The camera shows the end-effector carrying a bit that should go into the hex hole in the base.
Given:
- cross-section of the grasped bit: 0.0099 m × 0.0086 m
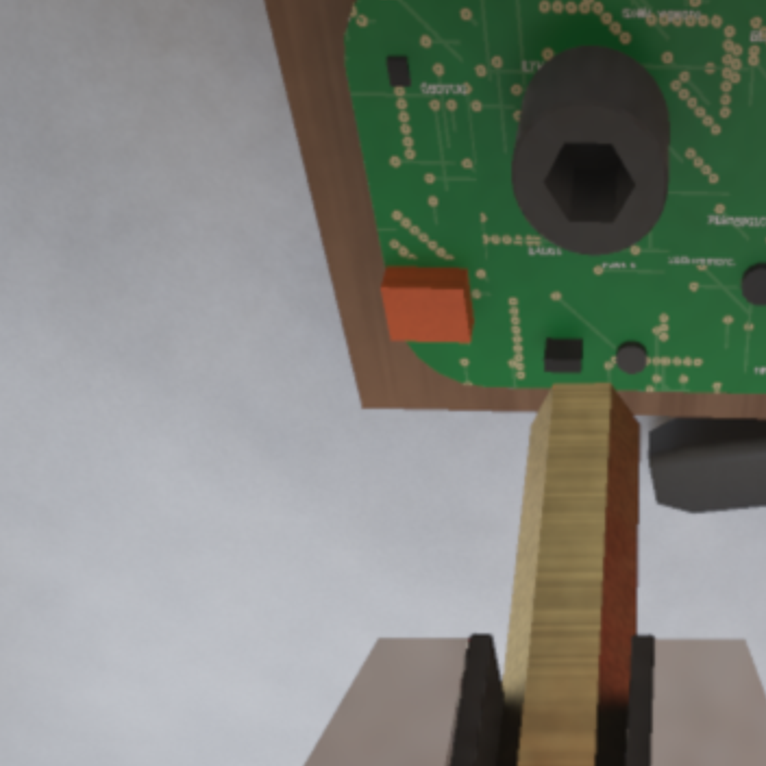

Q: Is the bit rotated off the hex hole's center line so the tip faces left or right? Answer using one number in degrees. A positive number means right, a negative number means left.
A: -1
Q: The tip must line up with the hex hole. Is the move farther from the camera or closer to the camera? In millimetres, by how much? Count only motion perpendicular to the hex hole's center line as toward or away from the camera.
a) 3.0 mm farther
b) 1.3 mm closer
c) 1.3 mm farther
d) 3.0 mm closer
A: c
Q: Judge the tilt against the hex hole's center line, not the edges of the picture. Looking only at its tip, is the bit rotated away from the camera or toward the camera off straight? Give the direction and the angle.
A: Away from the camera, 2°
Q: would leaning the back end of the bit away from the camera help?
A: yes
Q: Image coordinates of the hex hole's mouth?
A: [589, 183]
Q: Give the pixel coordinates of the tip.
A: [585, 421]
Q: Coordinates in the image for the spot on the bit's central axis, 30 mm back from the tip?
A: [570, 670]
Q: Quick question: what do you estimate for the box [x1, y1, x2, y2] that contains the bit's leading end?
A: [541, 385, 630, 454]
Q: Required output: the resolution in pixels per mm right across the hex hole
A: 9.0
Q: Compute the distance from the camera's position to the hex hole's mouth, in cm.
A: 14.6 cm
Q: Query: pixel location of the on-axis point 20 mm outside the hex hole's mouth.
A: [579, 286]
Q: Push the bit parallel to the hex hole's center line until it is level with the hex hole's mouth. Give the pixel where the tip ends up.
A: [607, 174]
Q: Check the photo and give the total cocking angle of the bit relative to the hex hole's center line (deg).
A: 2 degrees
